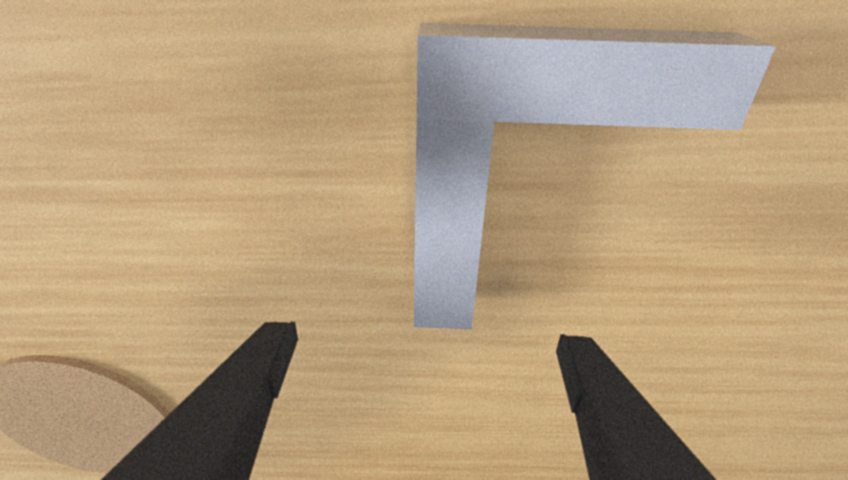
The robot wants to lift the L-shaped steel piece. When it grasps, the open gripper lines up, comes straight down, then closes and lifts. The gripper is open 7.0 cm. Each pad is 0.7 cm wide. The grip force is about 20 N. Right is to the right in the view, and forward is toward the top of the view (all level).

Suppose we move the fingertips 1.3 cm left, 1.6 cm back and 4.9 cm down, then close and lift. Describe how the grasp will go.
It swings in the fingers, since they grip too far from its center of mass.

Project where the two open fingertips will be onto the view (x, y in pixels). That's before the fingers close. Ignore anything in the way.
(304, 267) and (490, 275)

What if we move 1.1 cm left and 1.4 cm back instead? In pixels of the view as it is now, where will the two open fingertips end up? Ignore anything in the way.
(268, 364) and (512, 376)

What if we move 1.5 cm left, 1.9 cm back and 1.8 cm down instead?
(276, 331) and (491, 341)
